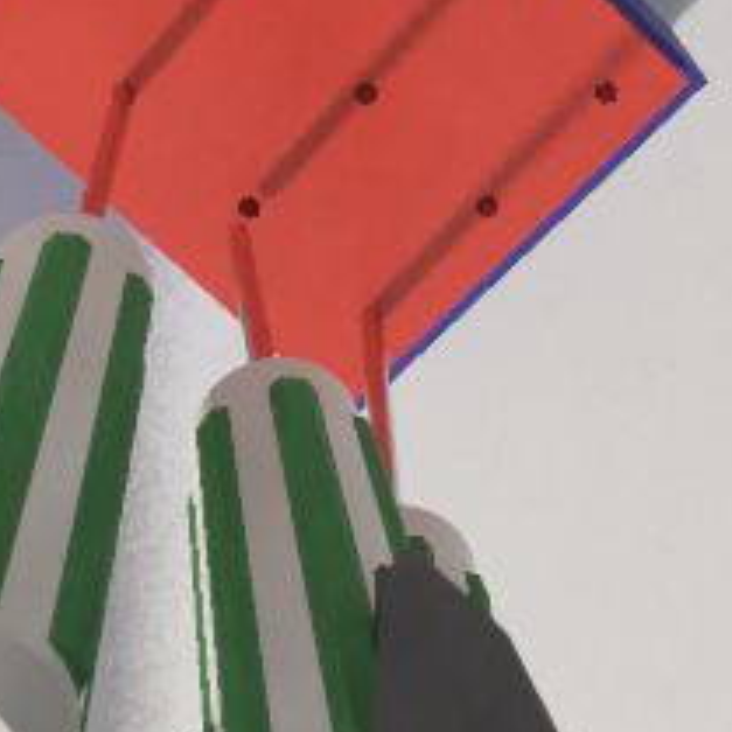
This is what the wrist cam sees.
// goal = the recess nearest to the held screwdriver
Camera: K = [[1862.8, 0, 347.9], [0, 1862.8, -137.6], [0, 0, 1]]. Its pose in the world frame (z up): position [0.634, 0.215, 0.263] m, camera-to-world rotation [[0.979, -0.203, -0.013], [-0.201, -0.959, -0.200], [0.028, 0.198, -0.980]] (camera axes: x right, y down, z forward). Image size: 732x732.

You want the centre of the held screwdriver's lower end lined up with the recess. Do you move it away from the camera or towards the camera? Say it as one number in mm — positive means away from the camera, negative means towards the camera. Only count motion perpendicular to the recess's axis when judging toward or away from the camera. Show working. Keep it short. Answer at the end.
Leading end at (237, 230), recess at (249, 207)
Gap along the axis ≈ 2.8 mm
Pushed straight in, it lands at (238, 222)
Its miss has a component of 15.6 px away from the camera
Scale that way ≈ 7.11 px/mm
Offset = 15.6 / 7.11 = 2.2 mm
So: -2.2
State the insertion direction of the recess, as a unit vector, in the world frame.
[0.00, 0.00, -1.00]
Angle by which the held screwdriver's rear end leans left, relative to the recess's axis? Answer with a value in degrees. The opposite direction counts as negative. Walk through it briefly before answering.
Leading end at (237, 230)
50 mm back along its center line: (265, 380)
If it were straight, that would be at (223, 417)
The difference has a component of 39.8 px right
At about 9.54 px/mm, that's 39.8 / 9.54 = 4.2 mm
Its rear end leans asin(4.2 / 50) = 5° that way, so its leading end points left
So: -5
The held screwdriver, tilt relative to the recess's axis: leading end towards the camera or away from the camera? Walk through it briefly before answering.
If it were straight, the held screwdriver would be seen about 23° from end-on
It's seen about 18° from end-on
Its rear end leans 23 - 18 = 5° towards the camera, so its leading end points away from the camera
So: Away
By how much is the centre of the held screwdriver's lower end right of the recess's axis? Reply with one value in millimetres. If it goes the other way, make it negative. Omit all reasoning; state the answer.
-1.4
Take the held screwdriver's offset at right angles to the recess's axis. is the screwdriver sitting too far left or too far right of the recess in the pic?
too far left
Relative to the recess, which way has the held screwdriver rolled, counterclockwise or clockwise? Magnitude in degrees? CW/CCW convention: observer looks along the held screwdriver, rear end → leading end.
Hard to tell from this view: somewhere between 25 degrees clockwise and 13 degrees counterclockwise. I'd look again from closer, or from another side.
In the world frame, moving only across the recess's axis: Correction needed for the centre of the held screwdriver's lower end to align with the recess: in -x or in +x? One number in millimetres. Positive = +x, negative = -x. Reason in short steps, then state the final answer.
Move right ≈ 1.4 mm, along [0.96, -0.28, 0.00]
Move away from the camera ≈ -2.2 mm, along [-0.28, -0.96, 0.00]
x: 1.4 × 0.96 + -2.2 × -0.28 = 2.0 mm
So: +2.0
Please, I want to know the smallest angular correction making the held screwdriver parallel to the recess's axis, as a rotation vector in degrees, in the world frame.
[3, -6, 0]
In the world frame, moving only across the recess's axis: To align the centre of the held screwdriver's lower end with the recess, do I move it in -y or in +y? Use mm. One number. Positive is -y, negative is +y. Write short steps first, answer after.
Move right ≈ 1.4 mm, along [0.96, -0.28, 0.00]
Move away from the camera ≈ -2.2 mm, along [-0.28, -0.96, 0.00]
y: 1.4 × -0.28 + -2.2 × -0.96 = 1.7 mm
So: -1.7
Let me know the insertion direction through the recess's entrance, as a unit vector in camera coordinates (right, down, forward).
[-0.03, -0.20, 0.98]
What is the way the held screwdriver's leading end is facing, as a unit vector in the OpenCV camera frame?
[-0.12, -0.12, 0.99]
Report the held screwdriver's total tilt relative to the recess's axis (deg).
7
